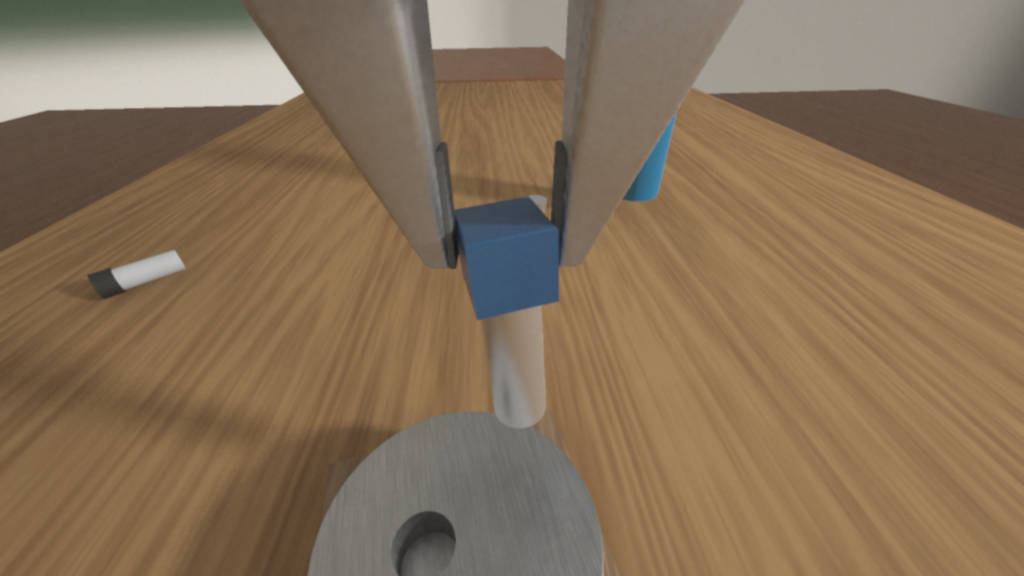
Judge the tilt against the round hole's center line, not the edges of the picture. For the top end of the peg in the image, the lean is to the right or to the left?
left

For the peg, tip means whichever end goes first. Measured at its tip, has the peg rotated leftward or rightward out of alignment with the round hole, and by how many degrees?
Rightward, 3.3°

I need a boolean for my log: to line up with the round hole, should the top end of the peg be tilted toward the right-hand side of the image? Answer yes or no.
yes

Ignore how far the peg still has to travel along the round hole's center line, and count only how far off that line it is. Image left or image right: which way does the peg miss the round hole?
Image right

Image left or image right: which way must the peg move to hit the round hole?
Image left

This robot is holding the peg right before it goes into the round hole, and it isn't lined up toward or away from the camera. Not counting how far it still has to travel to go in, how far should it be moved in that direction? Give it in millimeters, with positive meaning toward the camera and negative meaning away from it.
+21.8 mm

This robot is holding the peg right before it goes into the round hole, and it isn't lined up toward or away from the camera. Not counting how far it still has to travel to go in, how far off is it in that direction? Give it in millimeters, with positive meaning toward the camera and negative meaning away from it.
-21.8 mm

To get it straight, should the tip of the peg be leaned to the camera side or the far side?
Lean it 3.1° to the far side.
